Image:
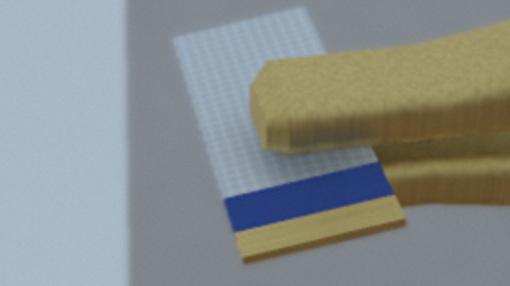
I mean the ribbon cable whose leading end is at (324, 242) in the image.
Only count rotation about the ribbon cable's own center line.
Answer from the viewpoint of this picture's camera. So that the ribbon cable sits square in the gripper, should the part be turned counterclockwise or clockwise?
clockwise
